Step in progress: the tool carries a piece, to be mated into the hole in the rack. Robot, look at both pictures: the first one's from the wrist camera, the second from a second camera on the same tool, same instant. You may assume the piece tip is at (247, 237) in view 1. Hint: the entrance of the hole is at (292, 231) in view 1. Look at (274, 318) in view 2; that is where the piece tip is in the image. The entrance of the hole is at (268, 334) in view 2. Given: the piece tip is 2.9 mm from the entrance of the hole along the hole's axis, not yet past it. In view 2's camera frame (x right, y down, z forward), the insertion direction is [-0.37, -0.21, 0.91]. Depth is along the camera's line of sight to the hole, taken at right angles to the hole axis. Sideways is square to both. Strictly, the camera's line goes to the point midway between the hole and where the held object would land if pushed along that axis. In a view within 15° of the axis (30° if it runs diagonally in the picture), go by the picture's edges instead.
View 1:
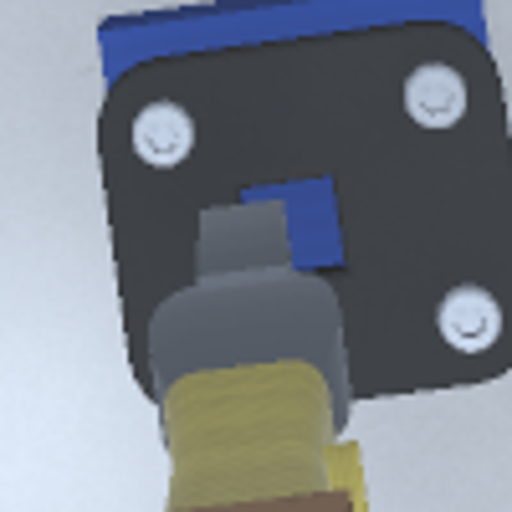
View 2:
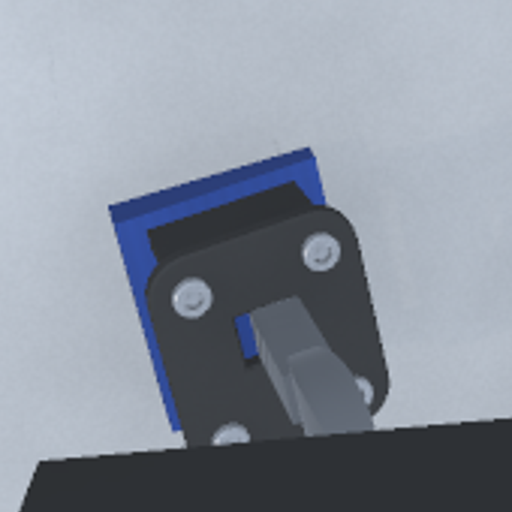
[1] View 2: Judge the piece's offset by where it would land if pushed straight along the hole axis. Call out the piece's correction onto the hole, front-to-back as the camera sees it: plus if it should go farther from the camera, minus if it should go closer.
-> +3.2 mm
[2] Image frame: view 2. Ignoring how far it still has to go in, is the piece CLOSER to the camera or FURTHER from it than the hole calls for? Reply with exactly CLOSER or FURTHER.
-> CLOSER
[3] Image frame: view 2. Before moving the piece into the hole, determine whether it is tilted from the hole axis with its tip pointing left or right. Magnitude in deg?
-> right, 1.4°
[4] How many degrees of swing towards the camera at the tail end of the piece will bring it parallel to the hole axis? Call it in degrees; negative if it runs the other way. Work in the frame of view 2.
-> +0.6
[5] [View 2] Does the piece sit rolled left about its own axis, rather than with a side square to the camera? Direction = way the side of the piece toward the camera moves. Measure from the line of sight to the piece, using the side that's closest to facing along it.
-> no
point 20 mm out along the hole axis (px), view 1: (293, 307)
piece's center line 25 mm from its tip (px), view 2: (329, 416)
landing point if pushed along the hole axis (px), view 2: (268, 309)
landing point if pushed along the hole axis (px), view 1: (247, 228)
